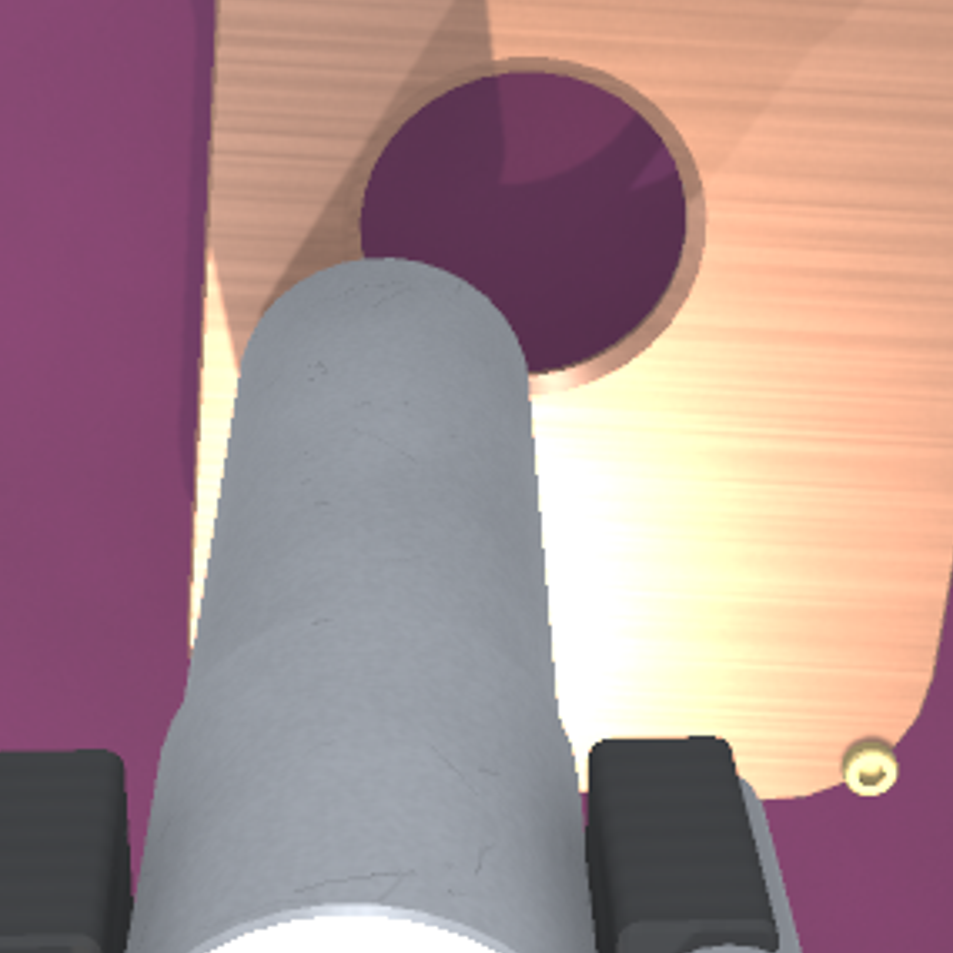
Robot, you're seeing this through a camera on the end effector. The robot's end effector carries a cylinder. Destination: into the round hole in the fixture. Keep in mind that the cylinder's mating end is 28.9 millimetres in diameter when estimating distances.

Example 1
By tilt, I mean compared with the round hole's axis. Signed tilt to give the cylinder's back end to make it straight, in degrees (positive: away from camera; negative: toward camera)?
+1.7°

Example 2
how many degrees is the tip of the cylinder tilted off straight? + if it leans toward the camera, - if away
-1.7°

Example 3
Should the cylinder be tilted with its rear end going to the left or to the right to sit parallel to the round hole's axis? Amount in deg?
1.9 degrees right

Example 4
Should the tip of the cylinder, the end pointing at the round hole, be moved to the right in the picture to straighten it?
No

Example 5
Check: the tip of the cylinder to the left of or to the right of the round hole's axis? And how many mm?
15 mm left

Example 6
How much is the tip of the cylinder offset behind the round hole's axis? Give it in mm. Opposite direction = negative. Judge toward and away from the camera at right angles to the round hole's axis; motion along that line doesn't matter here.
14
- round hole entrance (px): [524, 231]
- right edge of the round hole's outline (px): [687, 212]
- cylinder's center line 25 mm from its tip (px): [379, 496]
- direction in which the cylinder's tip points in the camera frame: [0.02, -0.39, 0.92]
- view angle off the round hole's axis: 22.2 degrees
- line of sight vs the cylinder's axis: 23.7 degrees
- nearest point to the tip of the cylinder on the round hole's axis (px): [525, 238]
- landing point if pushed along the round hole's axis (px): [383, 378]
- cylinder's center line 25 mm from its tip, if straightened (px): [389, 503]
